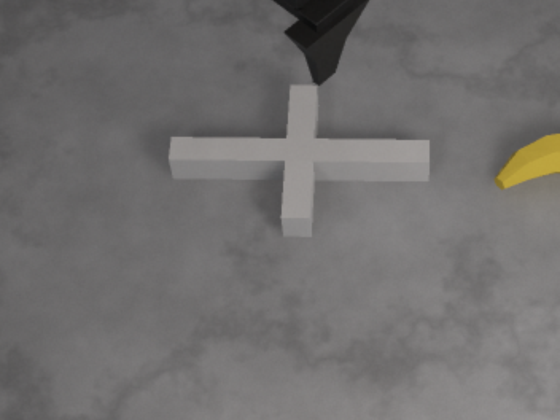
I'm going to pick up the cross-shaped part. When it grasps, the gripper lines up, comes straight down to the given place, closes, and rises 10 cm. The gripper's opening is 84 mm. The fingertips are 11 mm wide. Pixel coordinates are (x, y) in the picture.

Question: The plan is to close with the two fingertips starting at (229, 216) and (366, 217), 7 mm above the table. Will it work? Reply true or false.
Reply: true
